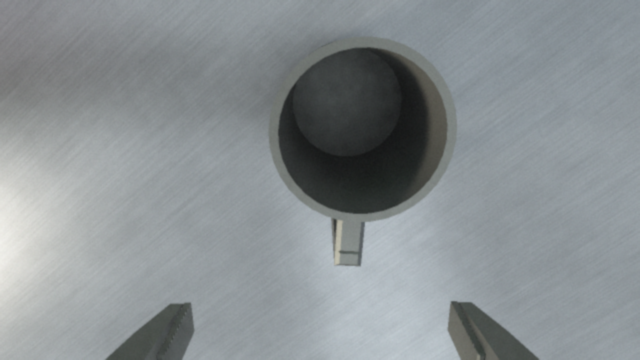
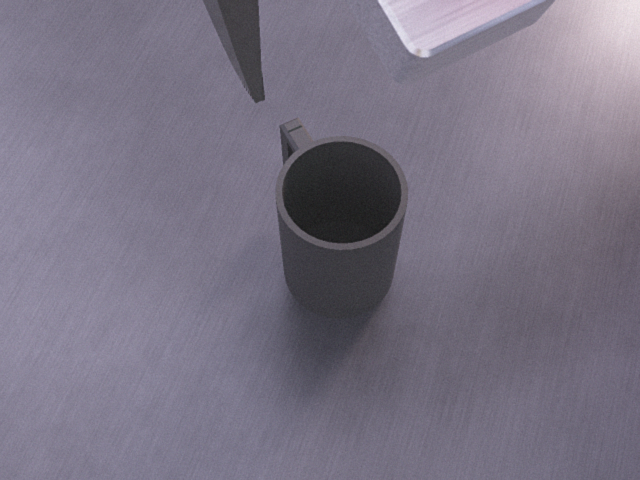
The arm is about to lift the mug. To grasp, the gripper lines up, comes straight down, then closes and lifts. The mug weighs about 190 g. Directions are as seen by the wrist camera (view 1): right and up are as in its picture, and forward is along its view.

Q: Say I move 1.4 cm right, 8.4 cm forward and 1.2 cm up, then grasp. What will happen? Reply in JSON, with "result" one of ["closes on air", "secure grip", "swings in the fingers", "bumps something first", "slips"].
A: {"result": "secure grip"}

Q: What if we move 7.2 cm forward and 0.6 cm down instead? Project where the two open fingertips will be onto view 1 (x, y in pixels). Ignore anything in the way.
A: (241, 276) and (399, 276)

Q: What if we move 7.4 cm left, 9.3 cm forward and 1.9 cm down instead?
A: (105, 293) and (247, 293)
